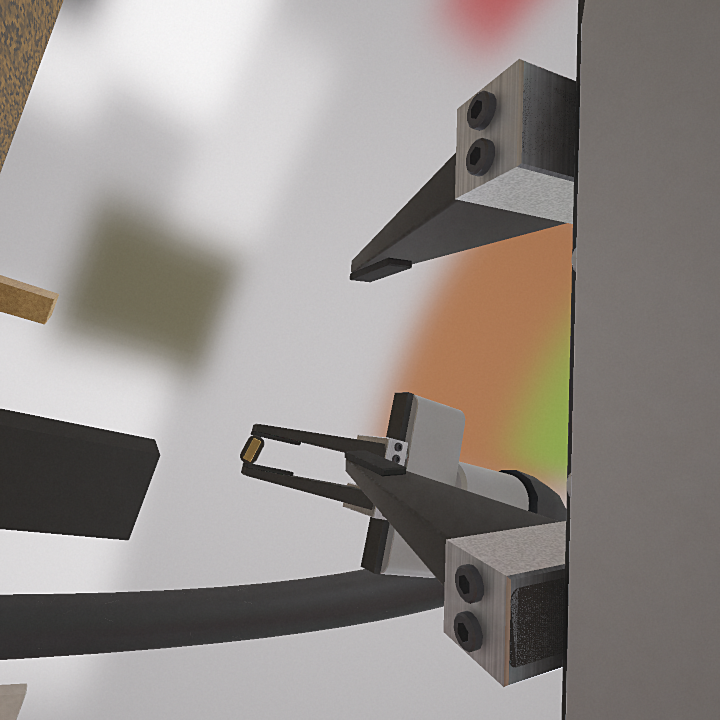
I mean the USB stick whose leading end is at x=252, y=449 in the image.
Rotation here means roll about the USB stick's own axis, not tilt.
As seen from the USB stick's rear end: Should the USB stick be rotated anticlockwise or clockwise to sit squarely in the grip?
clockwise
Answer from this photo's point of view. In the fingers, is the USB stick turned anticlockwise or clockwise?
clockwise
